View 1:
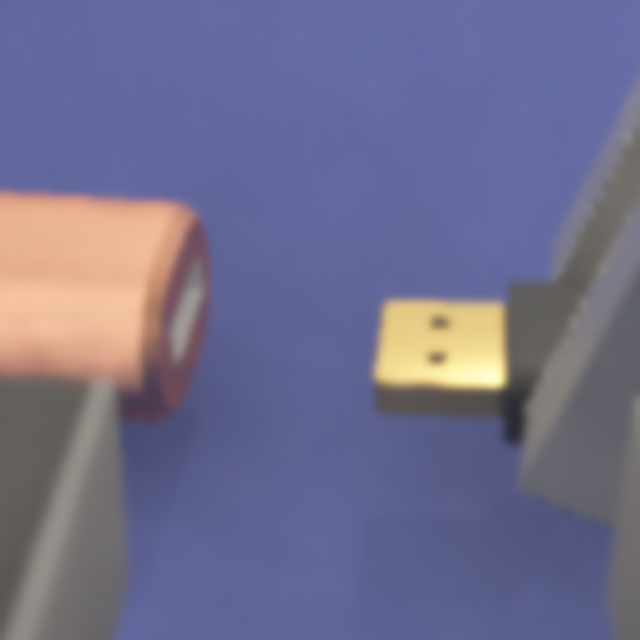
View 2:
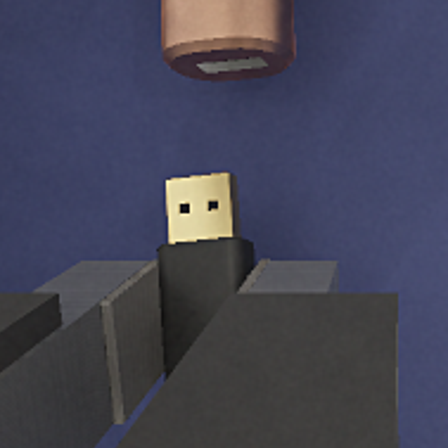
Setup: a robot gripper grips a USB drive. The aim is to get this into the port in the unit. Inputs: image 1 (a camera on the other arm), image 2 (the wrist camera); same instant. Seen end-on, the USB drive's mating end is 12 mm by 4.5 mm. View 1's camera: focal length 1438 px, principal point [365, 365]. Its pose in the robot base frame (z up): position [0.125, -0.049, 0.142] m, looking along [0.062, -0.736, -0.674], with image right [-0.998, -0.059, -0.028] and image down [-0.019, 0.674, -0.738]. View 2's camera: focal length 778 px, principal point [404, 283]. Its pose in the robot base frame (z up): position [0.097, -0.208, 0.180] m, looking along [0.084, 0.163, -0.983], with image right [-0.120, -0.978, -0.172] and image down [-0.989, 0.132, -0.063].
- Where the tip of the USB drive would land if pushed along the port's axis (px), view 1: [172, 341]
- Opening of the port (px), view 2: [232, 65]
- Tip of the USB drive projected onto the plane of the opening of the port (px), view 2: [198, 66]
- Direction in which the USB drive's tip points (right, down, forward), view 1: [-1.00, -0.04, 0.09]
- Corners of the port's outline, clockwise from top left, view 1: [198, 252], [203, 288], [176, 366], [170, 330]
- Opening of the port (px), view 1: [187, 308]
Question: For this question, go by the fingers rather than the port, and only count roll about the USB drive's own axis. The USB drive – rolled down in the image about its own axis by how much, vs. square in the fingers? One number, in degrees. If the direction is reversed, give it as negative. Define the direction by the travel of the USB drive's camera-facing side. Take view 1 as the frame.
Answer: 9
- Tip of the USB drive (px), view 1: [379, 356]
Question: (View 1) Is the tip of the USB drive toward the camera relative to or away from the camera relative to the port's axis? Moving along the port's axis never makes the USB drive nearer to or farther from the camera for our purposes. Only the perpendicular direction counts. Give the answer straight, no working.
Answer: Toward
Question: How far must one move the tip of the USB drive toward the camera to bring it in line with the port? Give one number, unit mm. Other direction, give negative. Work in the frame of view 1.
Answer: -5.3
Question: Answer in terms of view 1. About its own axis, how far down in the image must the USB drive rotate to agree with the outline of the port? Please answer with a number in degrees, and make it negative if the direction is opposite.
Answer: 1
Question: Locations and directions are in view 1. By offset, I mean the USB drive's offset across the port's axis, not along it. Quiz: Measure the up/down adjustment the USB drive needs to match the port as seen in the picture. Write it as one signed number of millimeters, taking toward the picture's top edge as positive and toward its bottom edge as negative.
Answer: +3.4 mm
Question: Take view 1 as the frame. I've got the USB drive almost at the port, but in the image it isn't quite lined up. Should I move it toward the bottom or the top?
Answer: top
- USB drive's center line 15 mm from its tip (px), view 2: [206, 259]
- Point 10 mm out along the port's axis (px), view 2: [234, 119]
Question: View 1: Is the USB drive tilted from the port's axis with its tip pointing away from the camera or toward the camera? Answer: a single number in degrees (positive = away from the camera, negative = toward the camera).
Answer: -2
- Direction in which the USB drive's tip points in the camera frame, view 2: [-0.09, -0.99, 0.08]
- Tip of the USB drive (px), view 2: [201, 177]
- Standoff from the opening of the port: 20.5 mm
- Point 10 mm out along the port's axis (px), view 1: [284, 315]
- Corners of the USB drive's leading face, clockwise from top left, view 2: [164, 179], [228, 171], [237, 176], [175, 183]
